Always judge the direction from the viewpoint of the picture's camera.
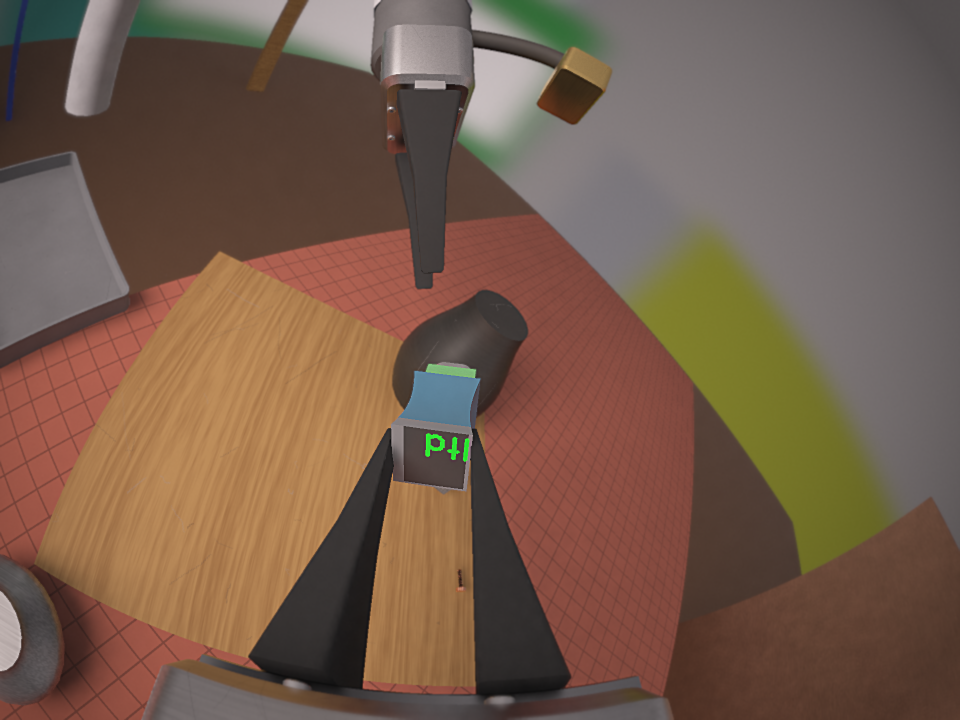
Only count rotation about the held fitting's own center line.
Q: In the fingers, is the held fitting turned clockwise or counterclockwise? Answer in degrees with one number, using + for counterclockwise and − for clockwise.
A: -5
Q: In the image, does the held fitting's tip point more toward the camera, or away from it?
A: away
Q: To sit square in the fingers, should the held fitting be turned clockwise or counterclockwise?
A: counterclockwise
